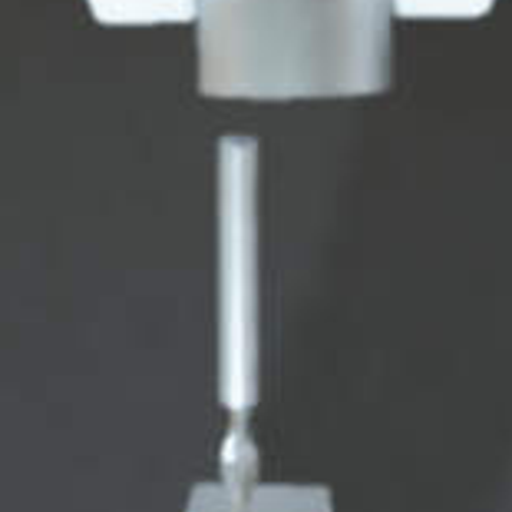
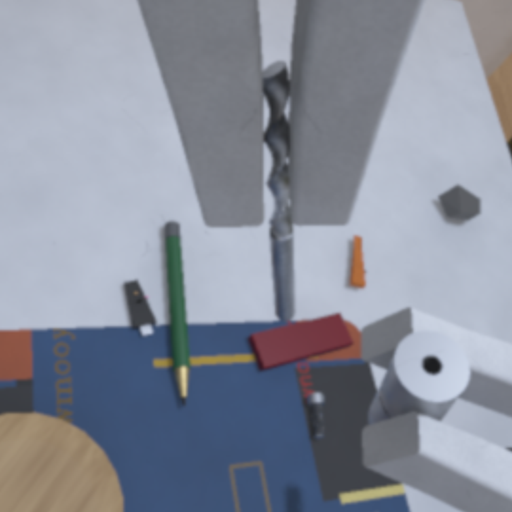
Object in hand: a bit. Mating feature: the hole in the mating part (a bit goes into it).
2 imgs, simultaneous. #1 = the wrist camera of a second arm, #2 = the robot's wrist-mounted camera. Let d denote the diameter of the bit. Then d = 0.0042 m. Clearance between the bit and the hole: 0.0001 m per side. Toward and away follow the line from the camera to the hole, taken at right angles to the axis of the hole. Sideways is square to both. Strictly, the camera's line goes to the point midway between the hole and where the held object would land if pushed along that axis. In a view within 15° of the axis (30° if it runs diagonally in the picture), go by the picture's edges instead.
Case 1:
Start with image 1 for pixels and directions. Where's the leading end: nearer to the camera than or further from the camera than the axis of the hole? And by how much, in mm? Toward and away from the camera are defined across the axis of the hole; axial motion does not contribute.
31.6 mm further
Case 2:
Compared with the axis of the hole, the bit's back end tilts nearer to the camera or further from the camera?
Further
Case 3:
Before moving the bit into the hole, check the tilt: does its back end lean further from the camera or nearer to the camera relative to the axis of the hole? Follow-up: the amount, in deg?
5 degrees further
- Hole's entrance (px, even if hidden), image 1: (295, 88)
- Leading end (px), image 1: (238, 138)
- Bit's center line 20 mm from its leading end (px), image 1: (238, 317)
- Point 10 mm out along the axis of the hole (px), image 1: (298, 209)
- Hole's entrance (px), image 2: (432, 365)
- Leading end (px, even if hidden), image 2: (285, 312)
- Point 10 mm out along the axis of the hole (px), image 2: (443, 345)
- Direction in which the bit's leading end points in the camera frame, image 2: [0.05, 0.60, 0.80]
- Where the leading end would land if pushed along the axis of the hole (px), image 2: (283, 329)
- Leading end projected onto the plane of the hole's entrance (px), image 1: (236, 66)
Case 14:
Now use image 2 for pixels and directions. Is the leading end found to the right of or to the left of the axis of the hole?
Left
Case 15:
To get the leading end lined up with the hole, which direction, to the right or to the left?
Right
